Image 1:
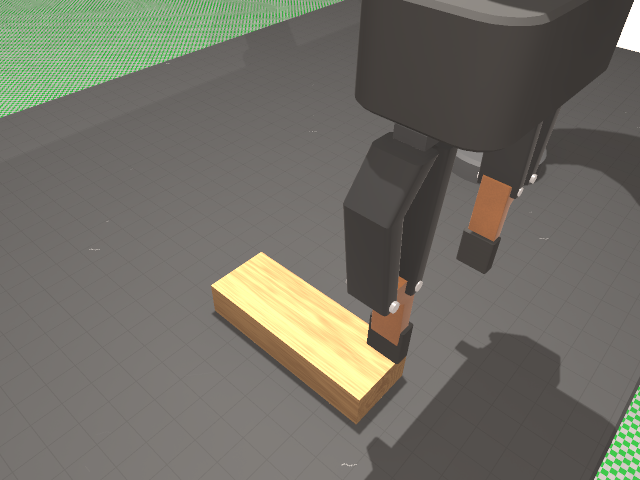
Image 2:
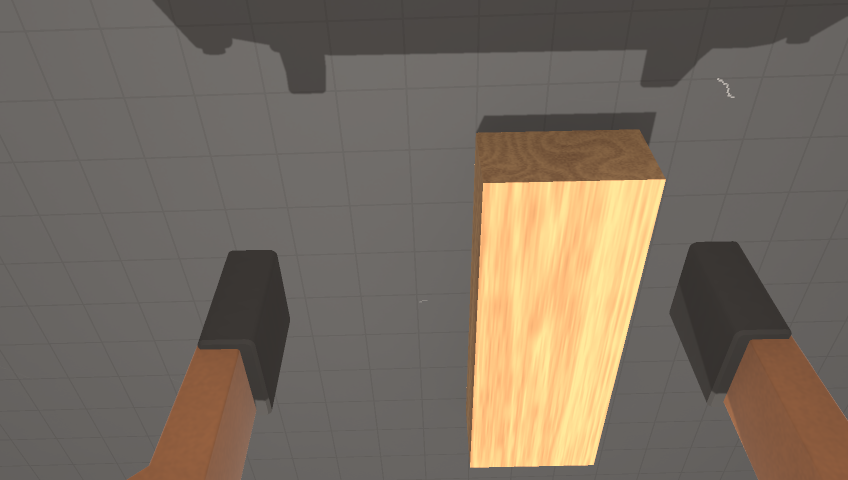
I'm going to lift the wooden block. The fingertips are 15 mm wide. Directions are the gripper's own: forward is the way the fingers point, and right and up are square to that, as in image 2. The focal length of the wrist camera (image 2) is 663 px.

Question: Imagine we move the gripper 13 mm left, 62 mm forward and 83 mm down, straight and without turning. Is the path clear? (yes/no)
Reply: no

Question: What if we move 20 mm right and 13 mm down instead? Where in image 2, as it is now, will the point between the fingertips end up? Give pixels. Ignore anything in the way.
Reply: (581, 329)

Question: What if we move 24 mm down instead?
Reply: (476, 370)
